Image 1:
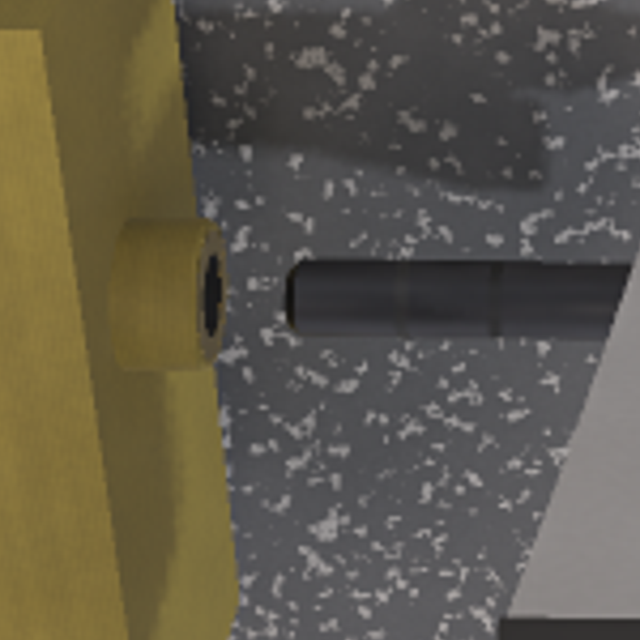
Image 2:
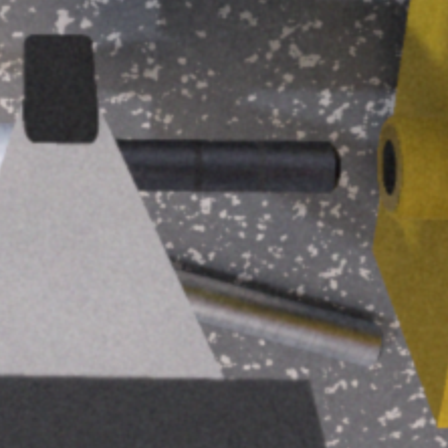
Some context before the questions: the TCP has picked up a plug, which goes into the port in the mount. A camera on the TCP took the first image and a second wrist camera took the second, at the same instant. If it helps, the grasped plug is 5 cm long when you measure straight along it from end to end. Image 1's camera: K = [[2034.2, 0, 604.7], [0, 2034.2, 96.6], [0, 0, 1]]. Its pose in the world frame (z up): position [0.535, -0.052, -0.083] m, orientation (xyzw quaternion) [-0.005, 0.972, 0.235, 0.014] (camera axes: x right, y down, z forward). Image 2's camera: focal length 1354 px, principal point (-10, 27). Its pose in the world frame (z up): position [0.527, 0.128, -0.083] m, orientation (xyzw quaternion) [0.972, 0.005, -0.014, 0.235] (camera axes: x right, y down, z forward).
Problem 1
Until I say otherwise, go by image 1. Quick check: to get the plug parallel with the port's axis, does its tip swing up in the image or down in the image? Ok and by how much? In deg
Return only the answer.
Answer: 0°
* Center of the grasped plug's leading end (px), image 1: (289, 297)
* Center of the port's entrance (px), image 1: (212, 294)
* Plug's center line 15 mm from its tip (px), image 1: (473, 299)
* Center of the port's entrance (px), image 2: (389, 167)
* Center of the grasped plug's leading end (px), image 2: (336, 167)
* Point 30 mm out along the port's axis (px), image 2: (140, 164)
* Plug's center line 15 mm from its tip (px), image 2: (212, 166)
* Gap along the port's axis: 6.3 mm
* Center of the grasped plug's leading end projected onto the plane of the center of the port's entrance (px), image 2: (389, 168)
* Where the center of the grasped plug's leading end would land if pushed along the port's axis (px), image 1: (211, 296)
